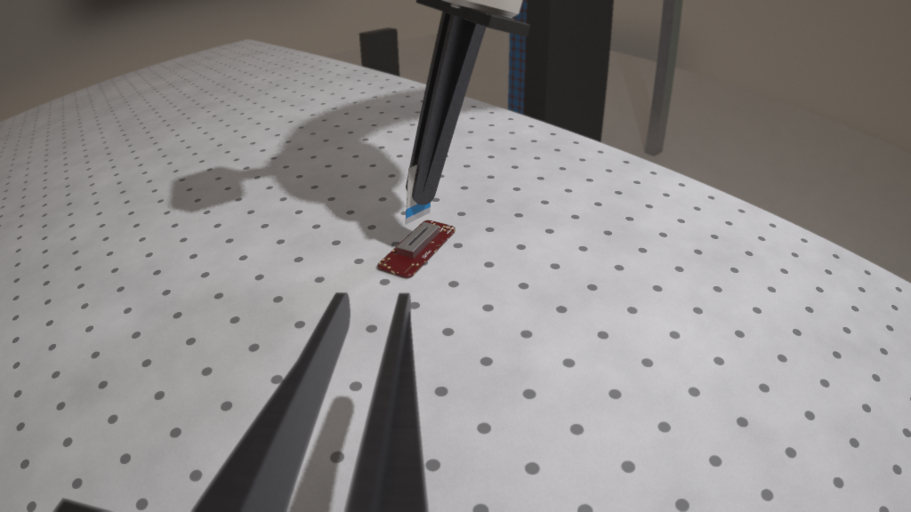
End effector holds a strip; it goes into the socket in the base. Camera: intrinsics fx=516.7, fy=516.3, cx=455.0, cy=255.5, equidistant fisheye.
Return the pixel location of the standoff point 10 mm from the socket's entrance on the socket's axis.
(417,220)

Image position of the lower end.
(417,218)

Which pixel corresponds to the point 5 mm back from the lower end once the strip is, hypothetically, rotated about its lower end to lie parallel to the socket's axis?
(417,210)

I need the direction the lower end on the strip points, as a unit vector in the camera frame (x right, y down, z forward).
[-0.10, 0.83, 0.55]

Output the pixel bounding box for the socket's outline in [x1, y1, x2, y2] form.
[407, 226, 429, 245]

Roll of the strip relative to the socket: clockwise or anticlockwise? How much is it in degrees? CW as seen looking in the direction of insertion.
12 degrees clockwise

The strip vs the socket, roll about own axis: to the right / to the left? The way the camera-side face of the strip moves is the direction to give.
left

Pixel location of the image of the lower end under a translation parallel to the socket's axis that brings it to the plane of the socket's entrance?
(418,233)

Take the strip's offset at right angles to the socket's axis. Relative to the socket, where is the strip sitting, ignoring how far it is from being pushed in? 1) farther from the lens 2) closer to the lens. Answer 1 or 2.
1

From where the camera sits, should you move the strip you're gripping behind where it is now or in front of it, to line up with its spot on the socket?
In front

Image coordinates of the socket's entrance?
(418,235)

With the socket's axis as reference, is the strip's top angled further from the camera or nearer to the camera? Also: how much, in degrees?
0 degrees

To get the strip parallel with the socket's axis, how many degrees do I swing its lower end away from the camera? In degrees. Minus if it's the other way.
0

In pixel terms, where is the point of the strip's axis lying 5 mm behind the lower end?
(418,210)

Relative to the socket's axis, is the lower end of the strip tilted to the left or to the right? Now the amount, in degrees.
7 degrees left

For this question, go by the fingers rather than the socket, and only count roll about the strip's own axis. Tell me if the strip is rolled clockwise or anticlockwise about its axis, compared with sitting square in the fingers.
anticlockwise
